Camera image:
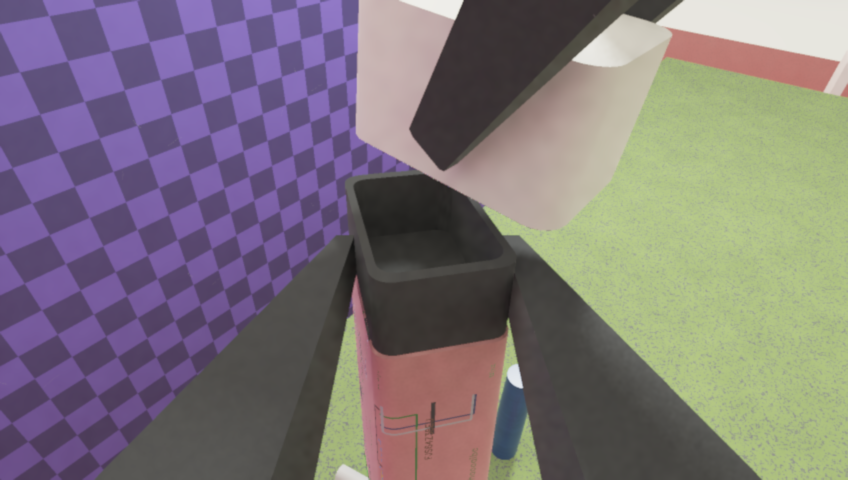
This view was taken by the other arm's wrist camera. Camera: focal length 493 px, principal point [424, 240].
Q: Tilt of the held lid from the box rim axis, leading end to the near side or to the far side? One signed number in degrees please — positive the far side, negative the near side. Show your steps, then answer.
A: Leading end at [481, 152]
10 mm back along its center line: [489, 113]
If it were straight, that would be at [485, 111]
The difference has a component of 1.7 px to the near side
At about 1.38 px/mm, that's 1.7 / 1.38 = 1.2 mm
Its tail end leans asin(1.2 / 10) = 7° that way, so its leading end points to the far side
Answer: 7

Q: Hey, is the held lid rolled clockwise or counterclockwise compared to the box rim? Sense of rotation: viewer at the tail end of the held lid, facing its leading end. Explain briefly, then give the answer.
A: Across its leading end, its midline runs from [394, 110] to [589, 203]
Matched to the box rim, that would run from [450, 100] to [526, 224]
So it's rolled about 38° counterclockwise
Answer: Counterclockwise

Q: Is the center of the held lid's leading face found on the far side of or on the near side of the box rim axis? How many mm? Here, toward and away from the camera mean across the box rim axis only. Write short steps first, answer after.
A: Leading end at [481, 152], box rim at [420, 214]
Gap along the axis ≈ 15.7 mm
Pushed straight on, it lands at [477, 208]
Its miss has a component of 7.8 px to the far side
Scale that way ≈ 1.89 px/mm
Offset = 7.8 / 1.89 = 4.1 mm
Answer: Far side, 4.1 mm

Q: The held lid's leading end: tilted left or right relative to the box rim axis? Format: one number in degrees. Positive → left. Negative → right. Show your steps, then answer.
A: Leading end at [481, 152]
10 mm back along its center line: [489, 113]
If it were straight, that would be at [485, 111]
The difference has a component of 4.6 px right
At about 4.36 px/mm, that's 4.6 / 4.36 = 1.1 mm
Its tail end leans asin(1.1 / 10) = 6° that way, so its leading end points left
Answer: 6

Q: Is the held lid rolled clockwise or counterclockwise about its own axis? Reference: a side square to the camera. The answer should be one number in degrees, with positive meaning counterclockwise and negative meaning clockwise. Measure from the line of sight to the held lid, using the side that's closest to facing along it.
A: -28
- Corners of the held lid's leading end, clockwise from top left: [343, 131], [436, 92], [620, 172], [550, 241]
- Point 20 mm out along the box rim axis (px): [421, 138]
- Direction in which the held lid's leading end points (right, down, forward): [-0.11, 0.76, 0.64]
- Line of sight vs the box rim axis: 61 degrees
